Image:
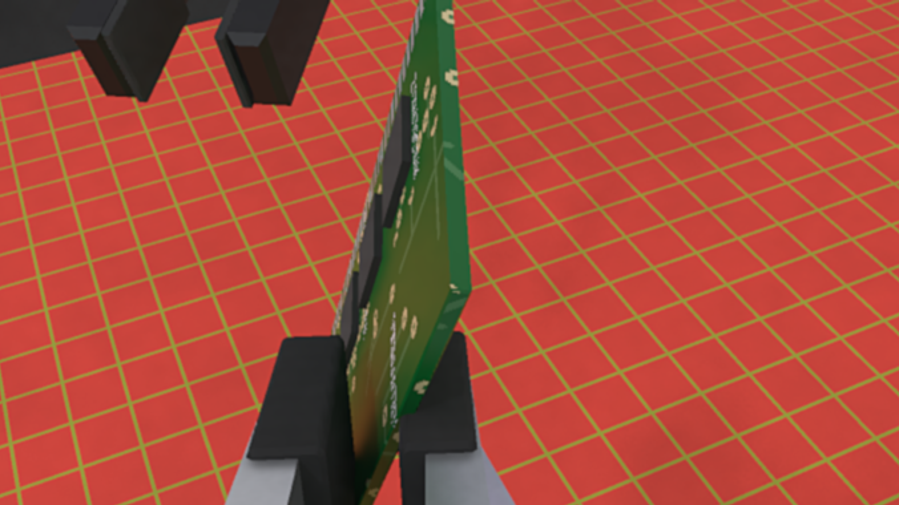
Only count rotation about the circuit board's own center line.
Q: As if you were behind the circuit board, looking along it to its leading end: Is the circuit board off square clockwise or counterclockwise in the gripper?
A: Clockwise

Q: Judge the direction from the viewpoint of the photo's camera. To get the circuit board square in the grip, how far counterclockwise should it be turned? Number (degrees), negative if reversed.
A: 16
